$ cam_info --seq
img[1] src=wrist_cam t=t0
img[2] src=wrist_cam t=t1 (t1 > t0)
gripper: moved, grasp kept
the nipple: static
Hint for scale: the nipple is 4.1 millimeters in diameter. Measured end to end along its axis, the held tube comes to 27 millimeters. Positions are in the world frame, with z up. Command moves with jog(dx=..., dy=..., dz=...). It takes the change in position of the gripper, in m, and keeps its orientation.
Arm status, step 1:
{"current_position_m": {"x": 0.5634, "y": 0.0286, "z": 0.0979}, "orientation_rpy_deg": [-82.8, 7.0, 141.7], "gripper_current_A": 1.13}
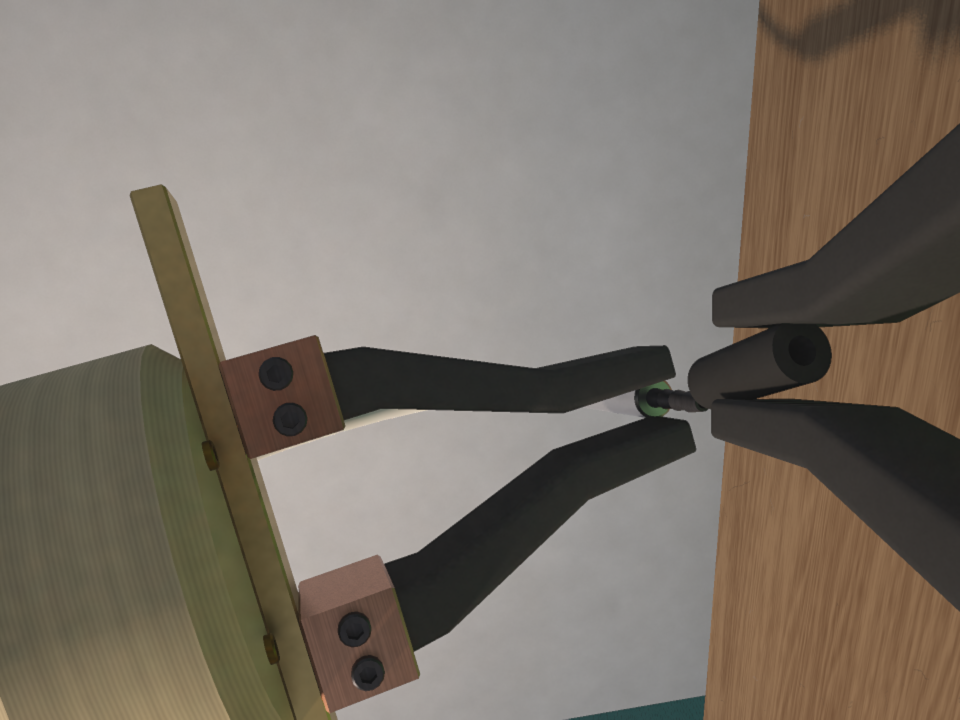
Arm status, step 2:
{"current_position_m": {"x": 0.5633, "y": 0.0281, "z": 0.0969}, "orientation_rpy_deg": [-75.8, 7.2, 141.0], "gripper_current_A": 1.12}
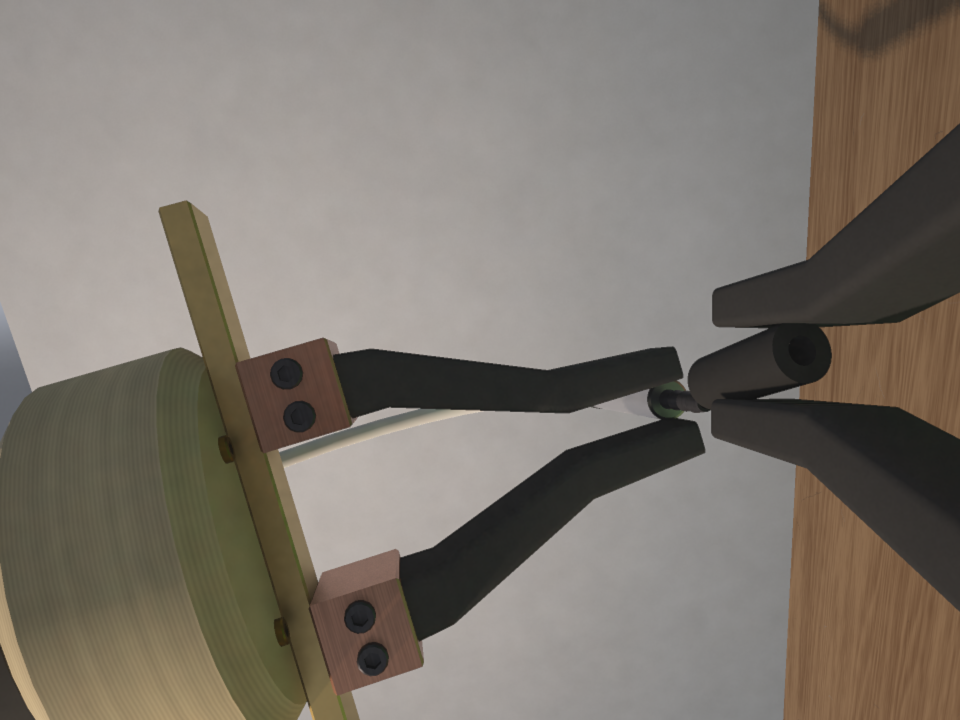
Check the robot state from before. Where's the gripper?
{"x": 0.5633, "y": 0.0281, "z": 0.0969}
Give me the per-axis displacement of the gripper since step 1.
{"x": -0.0001, "y": -0.0005, "z": -0.0010}
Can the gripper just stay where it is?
jog(dx=0.0000, dy=0.0000, dz=0.0000)
